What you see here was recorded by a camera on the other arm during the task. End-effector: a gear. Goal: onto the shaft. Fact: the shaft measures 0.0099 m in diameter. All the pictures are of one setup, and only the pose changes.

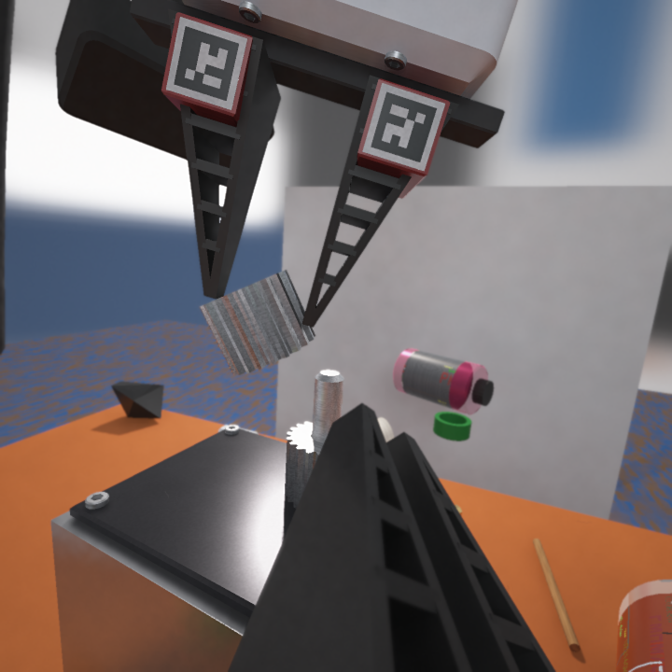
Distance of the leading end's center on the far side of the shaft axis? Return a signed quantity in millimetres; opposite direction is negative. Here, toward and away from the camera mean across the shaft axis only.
-12
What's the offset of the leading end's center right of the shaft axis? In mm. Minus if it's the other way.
-18

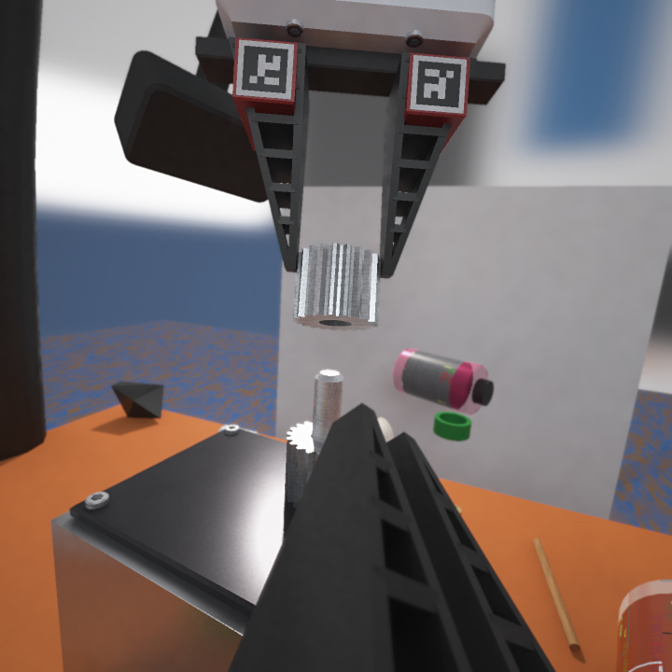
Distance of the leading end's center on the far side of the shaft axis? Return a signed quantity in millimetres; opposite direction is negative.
-5
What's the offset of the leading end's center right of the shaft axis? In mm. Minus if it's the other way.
1

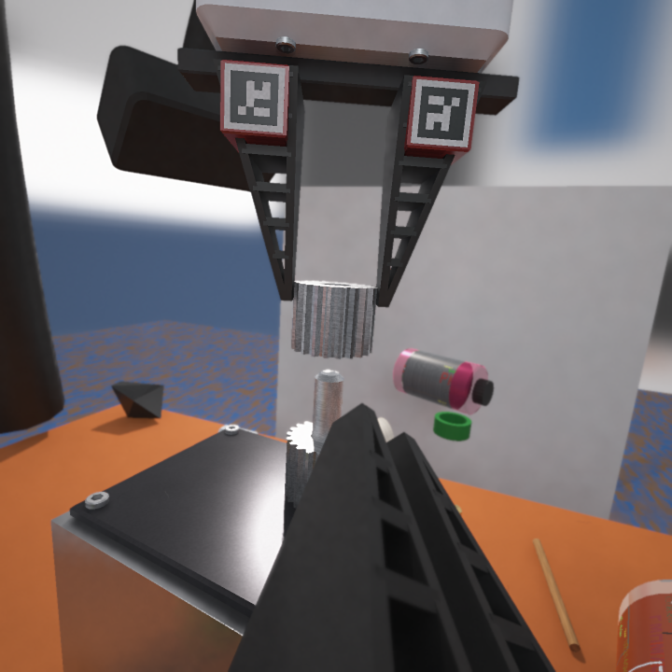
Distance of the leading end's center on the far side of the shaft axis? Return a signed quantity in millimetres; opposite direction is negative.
0
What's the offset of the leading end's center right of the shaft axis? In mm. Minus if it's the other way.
0

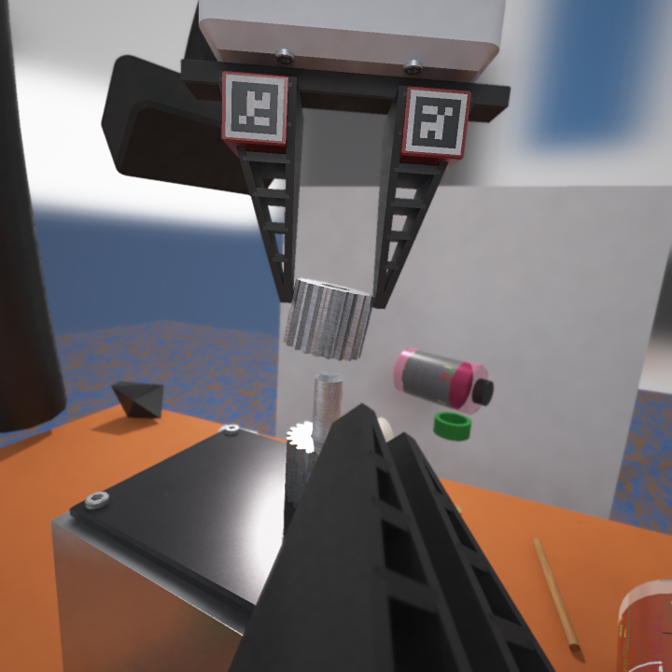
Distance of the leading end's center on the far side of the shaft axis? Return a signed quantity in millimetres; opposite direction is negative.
4
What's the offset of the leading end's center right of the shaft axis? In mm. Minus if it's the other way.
-3

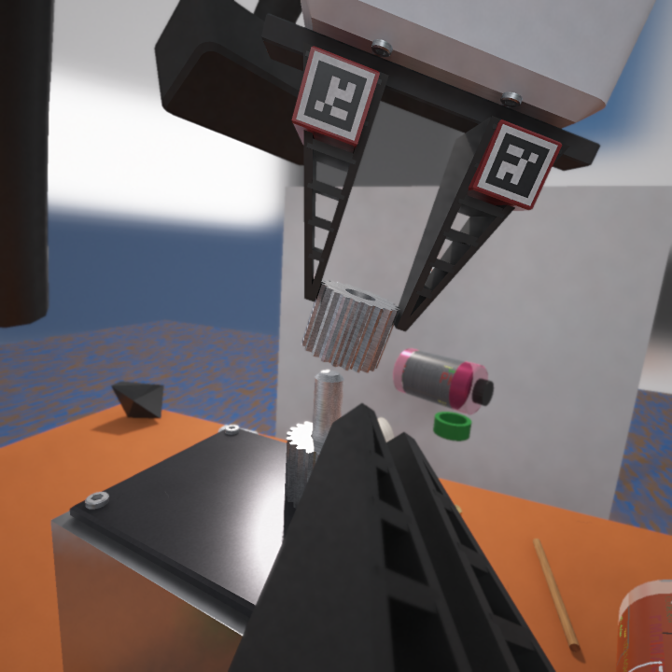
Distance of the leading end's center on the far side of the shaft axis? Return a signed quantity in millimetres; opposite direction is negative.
2
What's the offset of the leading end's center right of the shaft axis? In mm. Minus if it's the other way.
3
